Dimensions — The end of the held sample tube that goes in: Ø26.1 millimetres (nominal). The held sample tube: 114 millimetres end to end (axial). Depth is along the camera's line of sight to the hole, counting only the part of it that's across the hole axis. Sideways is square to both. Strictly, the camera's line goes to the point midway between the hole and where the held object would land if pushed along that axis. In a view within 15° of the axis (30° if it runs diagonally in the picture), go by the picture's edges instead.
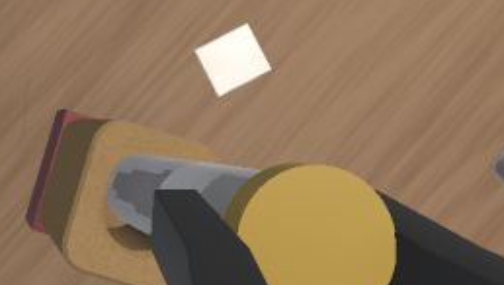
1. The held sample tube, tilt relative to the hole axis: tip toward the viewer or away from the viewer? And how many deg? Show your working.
If it were straight, the held sample tube would be seen about 16° from end-on
It's seen about 17° from end-on
Its rear end leans 17 - 16 = 1° away from the viewer, so its tip points toward the viewer
=> 1° toward

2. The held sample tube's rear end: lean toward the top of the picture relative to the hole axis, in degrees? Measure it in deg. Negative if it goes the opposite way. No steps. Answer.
2

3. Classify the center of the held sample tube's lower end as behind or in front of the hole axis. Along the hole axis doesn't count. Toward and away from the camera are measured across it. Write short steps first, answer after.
Tip at [140, 190], hole at [141, 215]
Gap along the axis ≈ 0.6 mm
Pushed straight in, it lands at [140, 189]
Its miss has a component of 13.1 px toward the viewer
Scale that way ≈ 2.74 px/mm
Offset = 13.1 / 2.74 = 4.8 mm
=> in front

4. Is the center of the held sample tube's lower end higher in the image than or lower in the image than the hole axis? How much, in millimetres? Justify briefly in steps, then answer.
Tip at [140, 190], hole at [141, 215]
Gap along the axis ≈ 0.6 mm
Pushed straight in, it lands at [140, 189]
Its miss has a component of 21.8 px toward the top of the picture
Scale that way ≈ 2.73 px/mm
Offset = 21.8 / 2.73 = 8.0 mm
=> 8.0 mm higher
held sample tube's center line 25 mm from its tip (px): [163, 197]
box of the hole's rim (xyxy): [104, 178, 178, 252]
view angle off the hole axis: 17°
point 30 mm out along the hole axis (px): [166, 230]
